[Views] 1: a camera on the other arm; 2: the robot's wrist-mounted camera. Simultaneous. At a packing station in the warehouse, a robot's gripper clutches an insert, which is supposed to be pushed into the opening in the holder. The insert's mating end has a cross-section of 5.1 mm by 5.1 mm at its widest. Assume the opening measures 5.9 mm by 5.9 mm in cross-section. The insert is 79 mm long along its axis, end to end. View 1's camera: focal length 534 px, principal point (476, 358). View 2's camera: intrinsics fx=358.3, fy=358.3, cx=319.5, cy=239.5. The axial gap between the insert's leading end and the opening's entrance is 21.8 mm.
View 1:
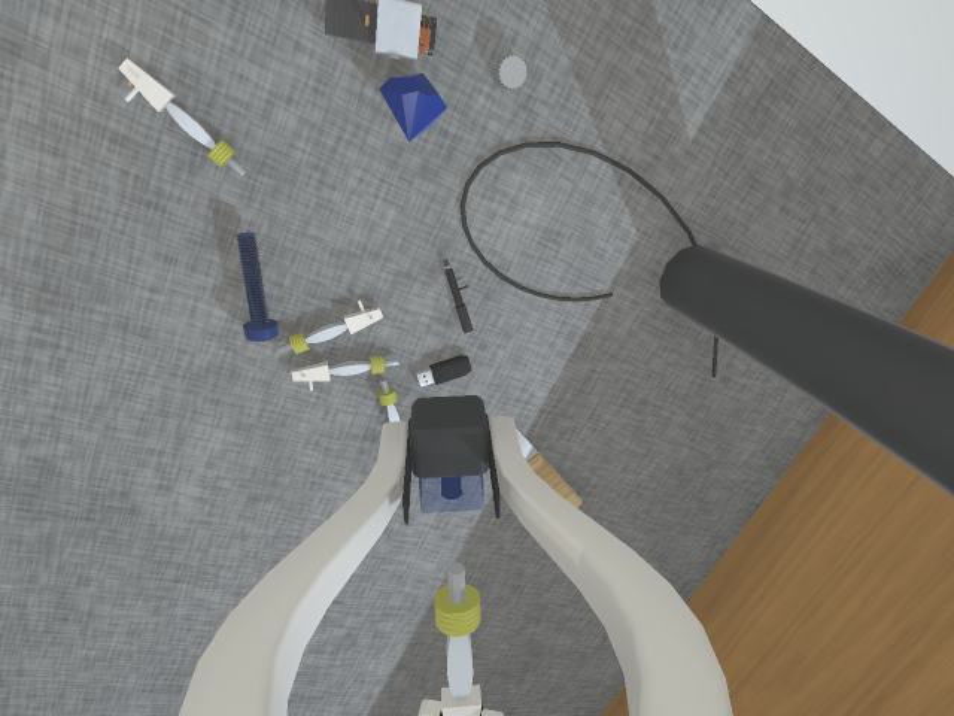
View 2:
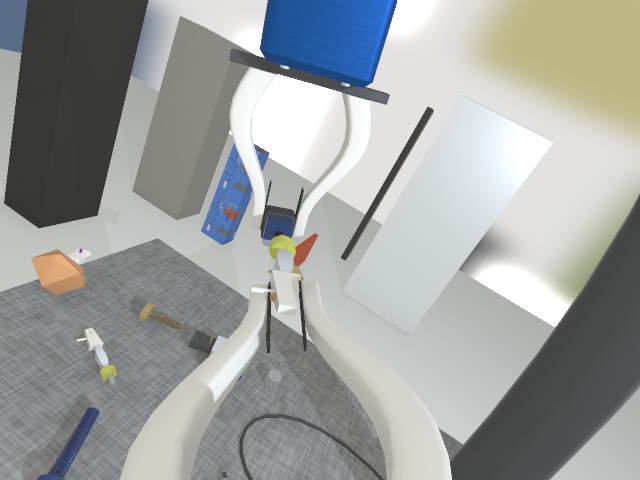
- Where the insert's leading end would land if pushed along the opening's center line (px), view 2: (281, 224)
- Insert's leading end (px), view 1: (456, 568)

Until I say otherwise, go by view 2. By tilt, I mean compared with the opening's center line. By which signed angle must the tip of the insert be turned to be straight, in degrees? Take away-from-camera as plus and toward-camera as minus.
-4°

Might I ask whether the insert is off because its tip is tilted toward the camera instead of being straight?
No
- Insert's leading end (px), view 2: (281, 238)
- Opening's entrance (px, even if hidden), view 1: (451, 492)
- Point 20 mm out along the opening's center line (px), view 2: (278, 248)

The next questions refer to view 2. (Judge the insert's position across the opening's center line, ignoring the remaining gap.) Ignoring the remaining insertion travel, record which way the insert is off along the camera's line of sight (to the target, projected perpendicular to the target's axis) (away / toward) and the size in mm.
Toward, 8 mm

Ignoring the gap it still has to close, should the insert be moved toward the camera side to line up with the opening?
No
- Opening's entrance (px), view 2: (278, 235)
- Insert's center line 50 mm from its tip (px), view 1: (460, 691)
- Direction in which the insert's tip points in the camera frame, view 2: [-0.13, -0.35, 0.93]
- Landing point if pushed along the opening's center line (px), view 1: (453, 509)
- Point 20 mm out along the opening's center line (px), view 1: (454, 545)
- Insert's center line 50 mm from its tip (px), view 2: (284, 276)

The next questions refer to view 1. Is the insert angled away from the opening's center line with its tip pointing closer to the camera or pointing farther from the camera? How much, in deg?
Farther, 4°
